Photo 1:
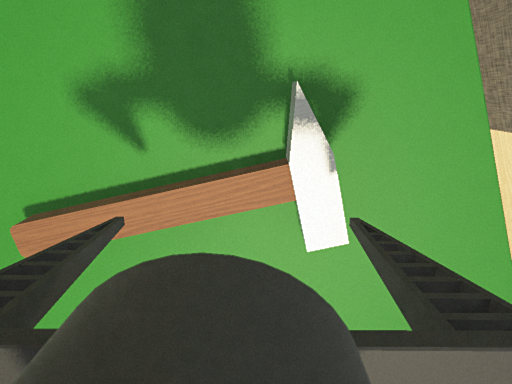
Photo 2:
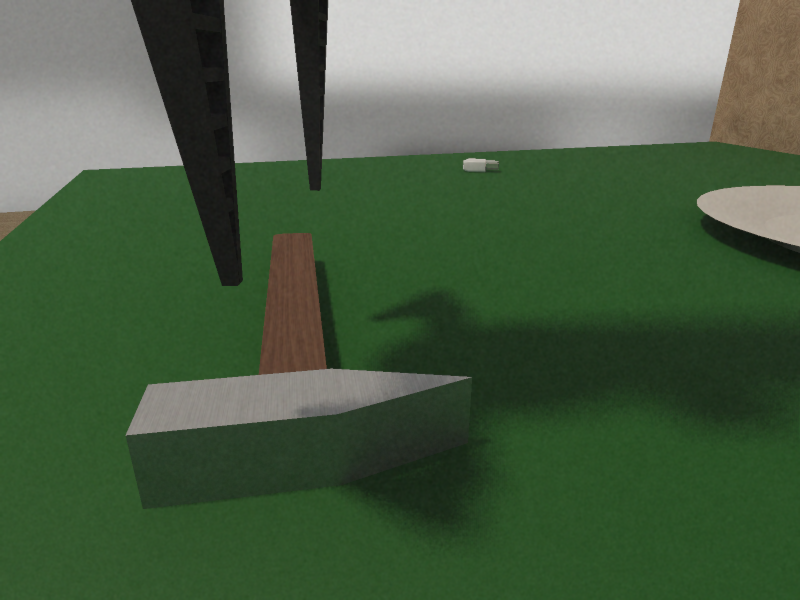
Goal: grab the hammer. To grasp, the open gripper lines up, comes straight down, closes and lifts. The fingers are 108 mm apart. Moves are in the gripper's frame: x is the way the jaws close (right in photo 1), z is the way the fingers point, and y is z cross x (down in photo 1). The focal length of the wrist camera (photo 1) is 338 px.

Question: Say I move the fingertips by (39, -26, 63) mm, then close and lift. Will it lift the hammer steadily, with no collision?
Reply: Yes

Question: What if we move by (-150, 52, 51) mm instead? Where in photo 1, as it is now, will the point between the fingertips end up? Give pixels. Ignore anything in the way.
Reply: (19, 265)
